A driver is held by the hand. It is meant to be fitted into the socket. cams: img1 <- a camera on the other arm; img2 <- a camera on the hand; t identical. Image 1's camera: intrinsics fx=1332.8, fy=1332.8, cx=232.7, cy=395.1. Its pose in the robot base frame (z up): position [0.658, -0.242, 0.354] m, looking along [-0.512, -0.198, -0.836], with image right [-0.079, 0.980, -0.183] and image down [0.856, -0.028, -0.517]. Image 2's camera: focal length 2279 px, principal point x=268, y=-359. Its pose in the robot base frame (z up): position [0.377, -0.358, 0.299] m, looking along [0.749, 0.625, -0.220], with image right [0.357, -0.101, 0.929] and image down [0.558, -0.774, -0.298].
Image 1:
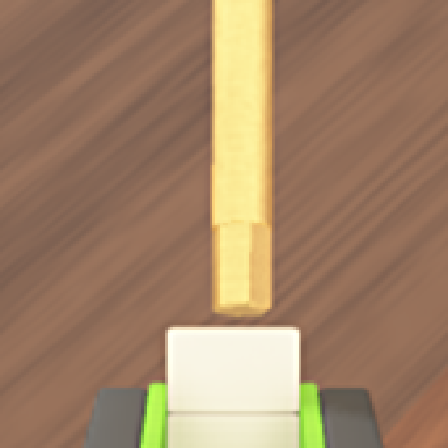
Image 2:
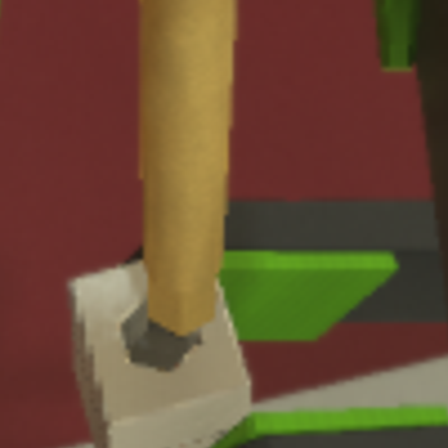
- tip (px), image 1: x=242, y=311
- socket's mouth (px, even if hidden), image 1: x=233, y=339
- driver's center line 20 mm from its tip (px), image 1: x=242, y=148
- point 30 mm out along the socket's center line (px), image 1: x=233, y=99
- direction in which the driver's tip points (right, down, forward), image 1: [0.00, 0.99, -0.14]
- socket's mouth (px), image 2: x=159, y=331
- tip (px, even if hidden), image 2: x=182, y=301
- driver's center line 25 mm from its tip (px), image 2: x=184, y=181
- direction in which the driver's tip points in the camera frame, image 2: [-0.04, 0.63, 0.77]
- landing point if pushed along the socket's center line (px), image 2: x=181, y=314
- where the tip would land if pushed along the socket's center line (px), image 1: x=242, y=335

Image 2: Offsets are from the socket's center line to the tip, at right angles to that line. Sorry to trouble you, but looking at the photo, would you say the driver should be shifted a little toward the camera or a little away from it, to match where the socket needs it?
toward

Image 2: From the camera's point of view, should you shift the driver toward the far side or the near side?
The near side

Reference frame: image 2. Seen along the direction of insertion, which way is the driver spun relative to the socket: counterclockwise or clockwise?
It's spun clockwise.

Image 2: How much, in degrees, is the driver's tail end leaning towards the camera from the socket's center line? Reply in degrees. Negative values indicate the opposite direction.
-0.2

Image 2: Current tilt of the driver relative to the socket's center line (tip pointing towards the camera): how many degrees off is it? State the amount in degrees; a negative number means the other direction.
0.2
